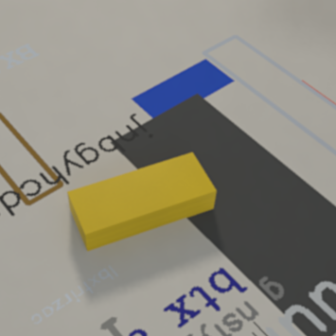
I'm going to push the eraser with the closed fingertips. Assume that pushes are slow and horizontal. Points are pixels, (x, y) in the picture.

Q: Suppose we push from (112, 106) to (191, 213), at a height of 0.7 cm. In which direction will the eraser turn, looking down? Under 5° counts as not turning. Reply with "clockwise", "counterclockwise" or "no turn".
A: clockwise
